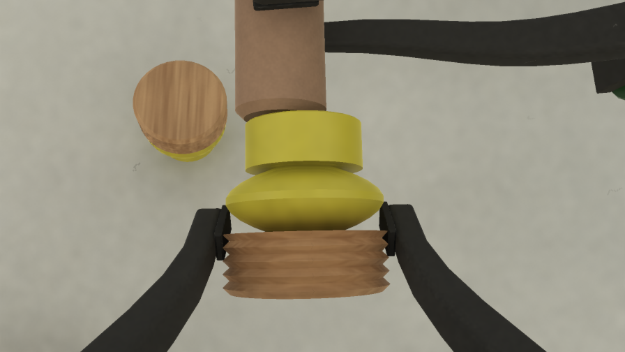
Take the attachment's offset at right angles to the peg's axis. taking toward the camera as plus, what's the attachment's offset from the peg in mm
-2.2 mm
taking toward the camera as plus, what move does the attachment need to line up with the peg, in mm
+2.2 mm
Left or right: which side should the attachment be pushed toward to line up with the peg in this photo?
left
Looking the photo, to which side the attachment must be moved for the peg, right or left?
Left
